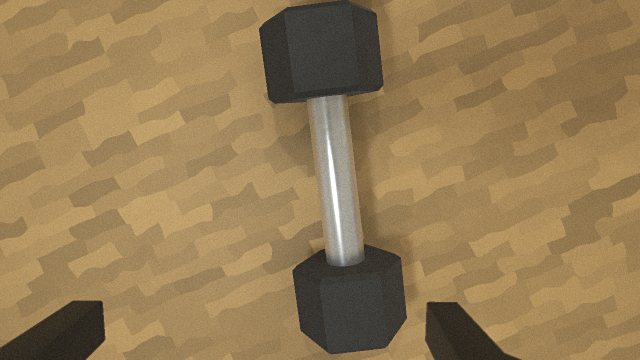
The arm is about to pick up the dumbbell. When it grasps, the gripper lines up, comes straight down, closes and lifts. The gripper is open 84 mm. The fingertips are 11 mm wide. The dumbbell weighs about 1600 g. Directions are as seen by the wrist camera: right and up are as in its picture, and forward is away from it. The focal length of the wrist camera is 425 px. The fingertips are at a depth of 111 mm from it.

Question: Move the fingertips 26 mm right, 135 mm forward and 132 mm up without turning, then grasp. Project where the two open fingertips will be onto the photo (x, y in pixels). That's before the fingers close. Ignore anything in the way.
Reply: (267, 14) and (413, 15)

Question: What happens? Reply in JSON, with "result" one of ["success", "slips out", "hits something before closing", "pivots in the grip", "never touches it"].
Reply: {"result": "hits something before closing"}
